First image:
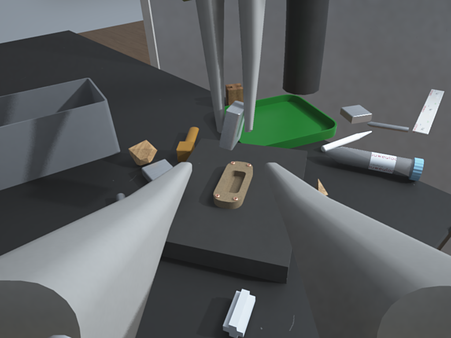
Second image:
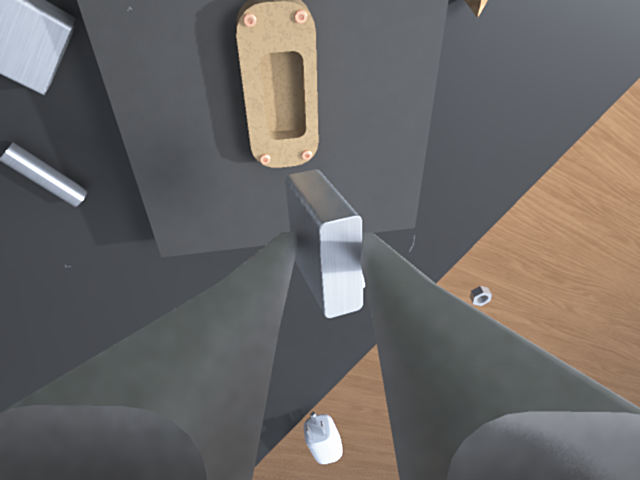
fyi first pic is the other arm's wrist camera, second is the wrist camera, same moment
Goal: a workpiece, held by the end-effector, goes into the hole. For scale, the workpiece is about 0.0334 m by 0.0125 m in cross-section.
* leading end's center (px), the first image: (229, 141)
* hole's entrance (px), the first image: (234, 181)
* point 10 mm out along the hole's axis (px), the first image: (234, 173)
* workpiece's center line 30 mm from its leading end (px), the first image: (236, 111)
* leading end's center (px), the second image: (306, 216)
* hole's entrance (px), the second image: (284, 98)
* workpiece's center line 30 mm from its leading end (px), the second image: (337, 263)
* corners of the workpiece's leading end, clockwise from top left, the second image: (284, 175), (320, 168), (325, 252), (293, 260)
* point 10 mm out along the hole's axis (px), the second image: (287, 109)
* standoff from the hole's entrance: 58 mm
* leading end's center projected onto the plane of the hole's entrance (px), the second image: (288, 133)
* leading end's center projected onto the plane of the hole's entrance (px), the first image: (231, 190)
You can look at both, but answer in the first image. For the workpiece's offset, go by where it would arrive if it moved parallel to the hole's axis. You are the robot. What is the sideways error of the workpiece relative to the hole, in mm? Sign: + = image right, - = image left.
-4 mm
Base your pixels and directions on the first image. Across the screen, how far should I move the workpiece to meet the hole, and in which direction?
4 mm to the right
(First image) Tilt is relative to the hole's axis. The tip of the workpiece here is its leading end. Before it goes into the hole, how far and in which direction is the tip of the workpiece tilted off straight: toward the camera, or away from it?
6.0° toward the camera
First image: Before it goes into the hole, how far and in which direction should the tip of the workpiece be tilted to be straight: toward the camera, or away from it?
6.0° away from the camera
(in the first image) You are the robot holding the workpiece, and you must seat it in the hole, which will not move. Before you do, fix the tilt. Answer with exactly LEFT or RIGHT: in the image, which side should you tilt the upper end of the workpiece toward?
LEFT
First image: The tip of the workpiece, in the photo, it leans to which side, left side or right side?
left
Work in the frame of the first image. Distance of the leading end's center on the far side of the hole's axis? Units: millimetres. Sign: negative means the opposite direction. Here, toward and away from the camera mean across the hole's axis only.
-16
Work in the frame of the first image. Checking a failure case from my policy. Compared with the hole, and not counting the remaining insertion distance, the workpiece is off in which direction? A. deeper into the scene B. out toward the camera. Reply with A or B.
B
